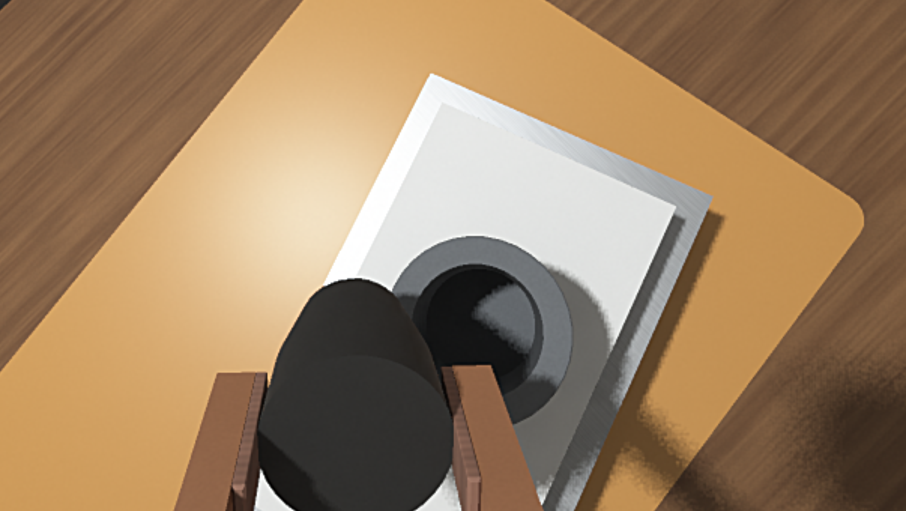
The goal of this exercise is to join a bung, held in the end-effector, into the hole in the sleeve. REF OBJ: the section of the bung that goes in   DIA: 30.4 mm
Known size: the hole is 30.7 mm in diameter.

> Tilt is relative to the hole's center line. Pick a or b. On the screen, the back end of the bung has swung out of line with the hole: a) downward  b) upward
a

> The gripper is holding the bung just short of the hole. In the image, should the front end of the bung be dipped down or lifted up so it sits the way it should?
down

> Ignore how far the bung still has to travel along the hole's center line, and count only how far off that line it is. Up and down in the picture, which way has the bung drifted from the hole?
Up

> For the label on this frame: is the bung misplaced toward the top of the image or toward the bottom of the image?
Top

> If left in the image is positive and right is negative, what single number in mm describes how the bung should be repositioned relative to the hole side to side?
-25.5 mm

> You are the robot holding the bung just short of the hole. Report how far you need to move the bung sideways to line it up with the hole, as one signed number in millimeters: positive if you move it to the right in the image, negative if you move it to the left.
+25.5 mm

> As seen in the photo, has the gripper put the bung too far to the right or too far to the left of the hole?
It has put it too far to the left.

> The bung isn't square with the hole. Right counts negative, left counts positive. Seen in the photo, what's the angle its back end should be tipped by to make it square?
11°

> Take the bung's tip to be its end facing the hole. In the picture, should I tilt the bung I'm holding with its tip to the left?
No

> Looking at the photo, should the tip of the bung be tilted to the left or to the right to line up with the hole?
To the right.
